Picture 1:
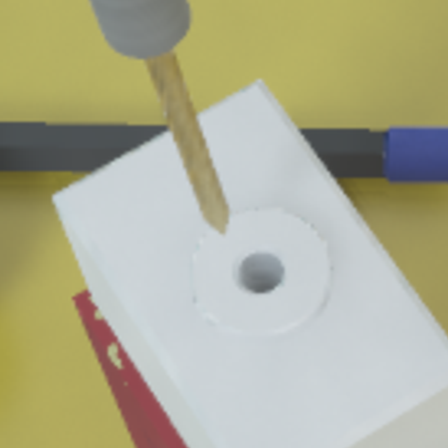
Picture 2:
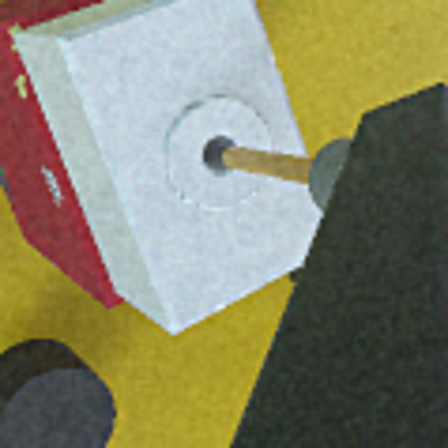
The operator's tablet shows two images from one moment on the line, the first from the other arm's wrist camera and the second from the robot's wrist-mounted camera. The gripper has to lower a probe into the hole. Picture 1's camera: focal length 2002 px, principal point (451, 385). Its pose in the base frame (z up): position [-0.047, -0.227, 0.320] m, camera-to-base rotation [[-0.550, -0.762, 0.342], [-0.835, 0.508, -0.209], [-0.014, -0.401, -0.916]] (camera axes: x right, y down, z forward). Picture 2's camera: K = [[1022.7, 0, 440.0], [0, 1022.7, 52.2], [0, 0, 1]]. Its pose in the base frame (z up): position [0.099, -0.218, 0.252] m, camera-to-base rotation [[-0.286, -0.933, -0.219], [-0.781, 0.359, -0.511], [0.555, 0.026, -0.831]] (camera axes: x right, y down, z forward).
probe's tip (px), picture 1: (223, 234)
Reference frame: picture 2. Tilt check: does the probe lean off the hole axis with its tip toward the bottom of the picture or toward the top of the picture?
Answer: down
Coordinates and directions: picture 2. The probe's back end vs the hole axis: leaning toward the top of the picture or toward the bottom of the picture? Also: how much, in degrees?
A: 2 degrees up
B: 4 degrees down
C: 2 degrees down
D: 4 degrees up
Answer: A
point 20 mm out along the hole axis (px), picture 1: (242, 188)
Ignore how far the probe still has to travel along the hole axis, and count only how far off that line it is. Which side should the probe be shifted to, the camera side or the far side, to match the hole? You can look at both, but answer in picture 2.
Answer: The far side, 3.5 mm.
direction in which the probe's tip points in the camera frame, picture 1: [0.08, 0.43, 0.90]
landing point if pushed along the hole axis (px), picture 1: (232, 268)
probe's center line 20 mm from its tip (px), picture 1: (190, 141)
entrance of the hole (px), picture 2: (222, 154)
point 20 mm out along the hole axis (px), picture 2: (276, 169)
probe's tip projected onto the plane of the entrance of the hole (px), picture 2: (201, 149)
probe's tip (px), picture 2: (223, 155)
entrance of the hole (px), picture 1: (260, 269)
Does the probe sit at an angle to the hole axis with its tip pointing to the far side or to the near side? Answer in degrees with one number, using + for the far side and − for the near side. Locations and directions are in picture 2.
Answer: 4
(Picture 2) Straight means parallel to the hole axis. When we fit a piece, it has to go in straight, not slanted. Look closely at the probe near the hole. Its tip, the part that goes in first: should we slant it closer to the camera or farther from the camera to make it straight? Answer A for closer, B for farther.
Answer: A
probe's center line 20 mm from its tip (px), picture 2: (273, 164)
